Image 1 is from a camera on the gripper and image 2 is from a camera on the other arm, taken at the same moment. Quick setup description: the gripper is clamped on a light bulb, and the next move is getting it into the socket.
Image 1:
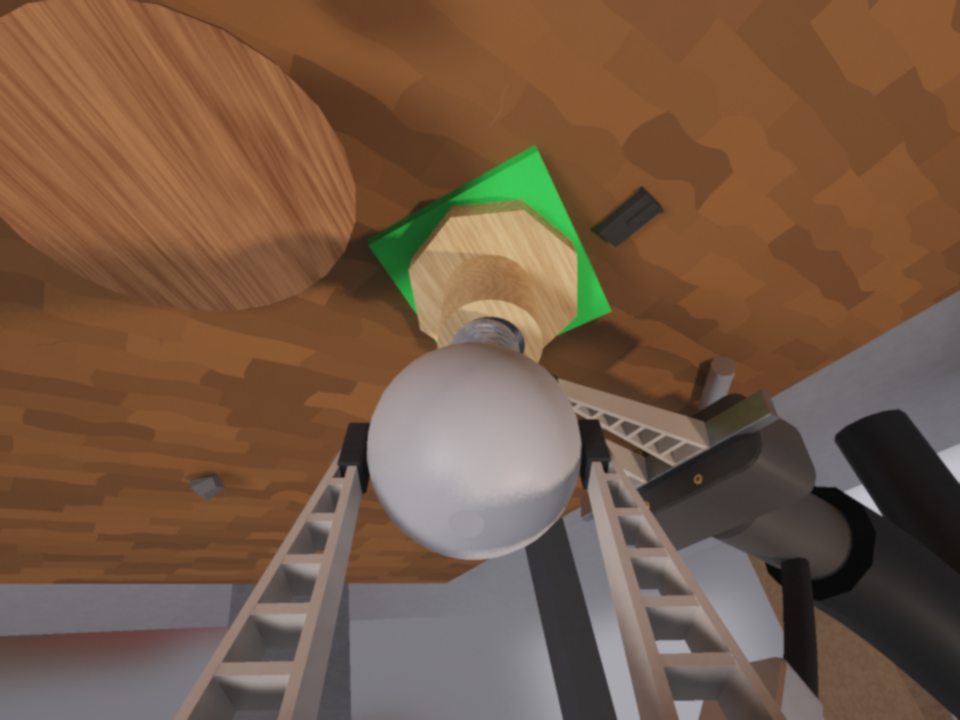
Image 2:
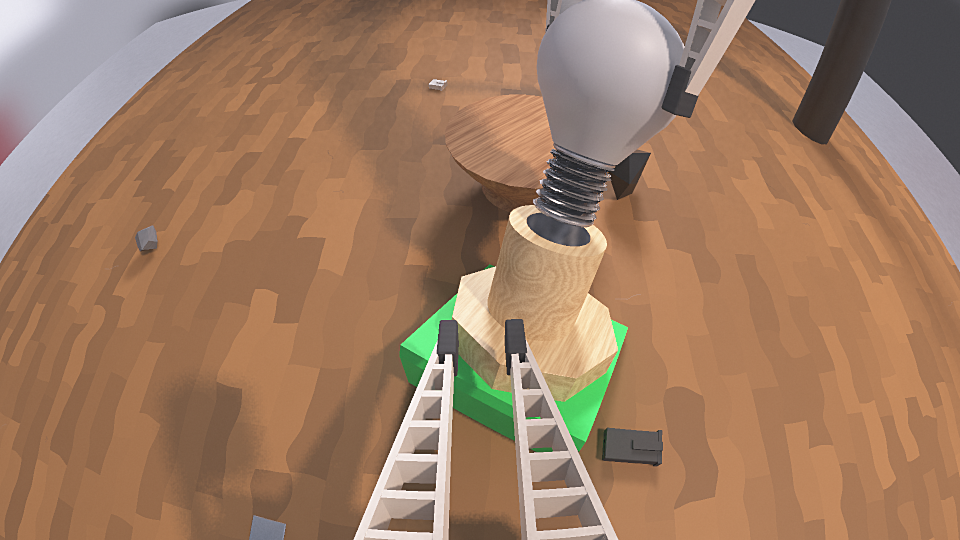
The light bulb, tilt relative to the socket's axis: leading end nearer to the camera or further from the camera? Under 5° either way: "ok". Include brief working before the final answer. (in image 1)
If it were straight, the light bulb would be seen about 33° from end-on
It's seen about 26° from end-on
Its tail end leans 33 - 26 = 7° nearer to the camera, so its leading end points further from the camera
=> further
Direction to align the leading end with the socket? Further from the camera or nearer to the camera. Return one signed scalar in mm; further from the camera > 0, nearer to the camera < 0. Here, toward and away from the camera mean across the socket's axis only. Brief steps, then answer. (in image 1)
Image 1: leading end at x=484, y=349, socket at x=490, y=346
Image 2: leading end at x=563, y=214, socket at x=558, y=228
Let g be the gap along the axis, d the offset away from image 1's camera, and s the offset to the right in image 1
s ≈ -1.9 mm
In image 1 it looks 1.1 mm out along the axis: 0.54 g + 0.84 d + 0.01 s = 1.1
In image 2 it looks 5.9 mm out along the axis: 0.91 g - 0.32 d - 0.26 s = 5.9
Solving: g = 5.2 mm, d = -2.0 mm
=> 2.0
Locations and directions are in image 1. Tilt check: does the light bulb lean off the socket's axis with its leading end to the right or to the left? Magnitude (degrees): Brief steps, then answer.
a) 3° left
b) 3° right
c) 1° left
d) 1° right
Leading end at x=484, y=349
50 mm back along its center line: x=476, y=427
If it were straight, that would be at x=485, y=444
The difference has a component of 8.3 px to the left
At about 3.5 px/mm, that's 8.3 / 3.5 = 2.4 mm
Its tail end leans asin(2.4 / 50) = 3° that way, so its leading end points to the right
=> b
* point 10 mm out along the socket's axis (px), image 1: x=490, y=361
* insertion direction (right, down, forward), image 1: [0.01, -0.56, 0.83]
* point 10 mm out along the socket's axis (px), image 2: x=566, y=205
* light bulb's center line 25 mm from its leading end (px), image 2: x=584, y=154
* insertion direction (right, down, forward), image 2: [-0.20, 0.82, 0.54]
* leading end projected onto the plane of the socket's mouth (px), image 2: x=559, y=225
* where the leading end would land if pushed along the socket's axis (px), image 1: x=484, y=342
